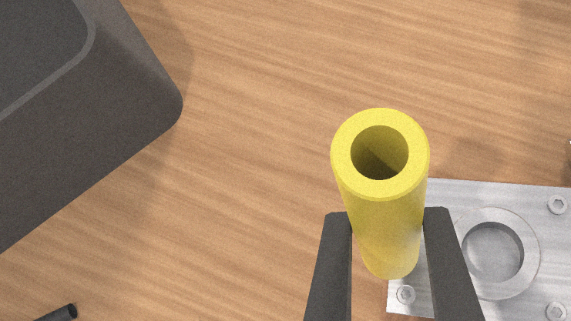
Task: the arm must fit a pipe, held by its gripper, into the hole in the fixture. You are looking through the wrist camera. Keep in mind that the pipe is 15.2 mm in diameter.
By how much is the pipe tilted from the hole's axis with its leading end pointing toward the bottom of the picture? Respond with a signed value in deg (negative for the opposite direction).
4.3
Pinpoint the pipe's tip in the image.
x=389, y=251
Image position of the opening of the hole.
x=492, y=251
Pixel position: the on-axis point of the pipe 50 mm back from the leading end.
x=384, y=202
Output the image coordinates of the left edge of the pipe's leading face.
x=361, y=251
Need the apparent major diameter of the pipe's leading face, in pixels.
58 px
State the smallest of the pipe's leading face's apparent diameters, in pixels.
56 px
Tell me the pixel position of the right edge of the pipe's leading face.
x=418, y=250
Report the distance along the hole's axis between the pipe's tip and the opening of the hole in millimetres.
Can't tell exactly from nearly end-on: roughly 0 to 15 mm. A look from the side would settle it.
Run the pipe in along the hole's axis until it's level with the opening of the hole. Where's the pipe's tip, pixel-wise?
x=391, y=253
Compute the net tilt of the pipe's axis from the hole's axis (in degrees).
6.1 degrees
